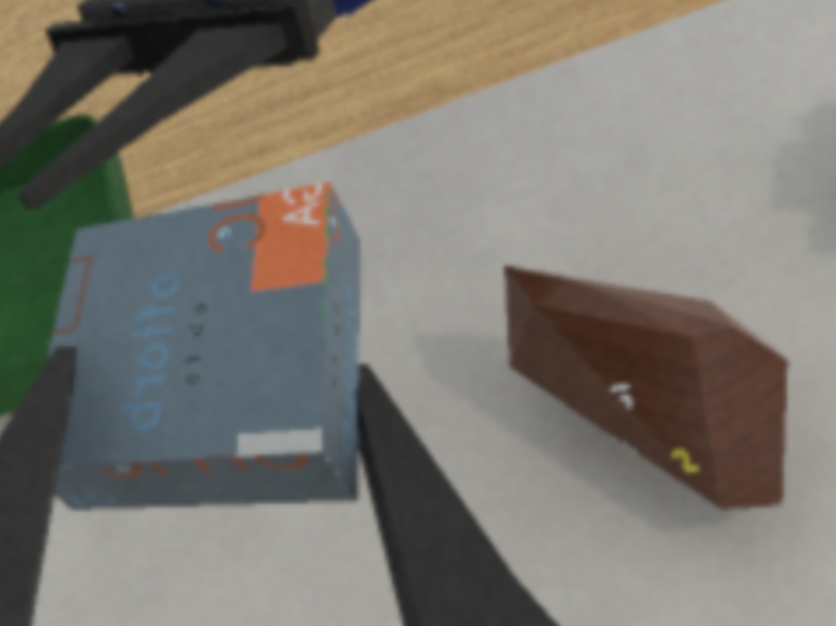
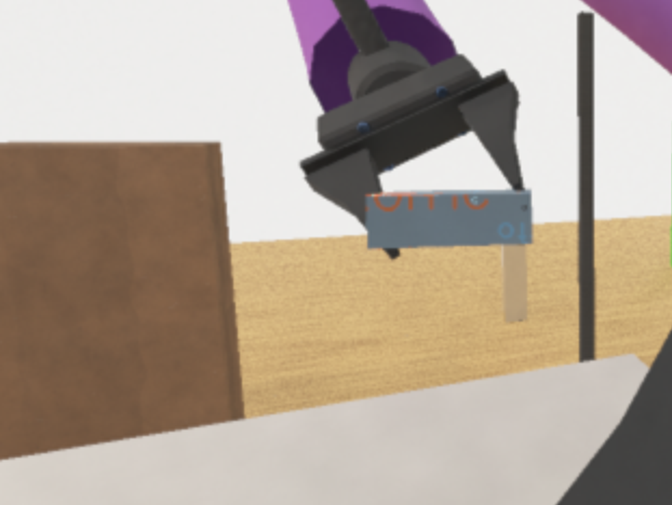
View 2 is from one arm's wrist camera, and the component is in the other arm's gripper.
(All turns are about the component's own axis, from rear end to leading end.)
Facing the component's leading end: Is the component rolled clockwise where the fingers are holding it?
yes
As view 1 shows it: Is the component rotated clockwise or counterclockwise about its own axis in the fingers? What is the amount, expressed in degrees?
counterclockwise, 27 degrees
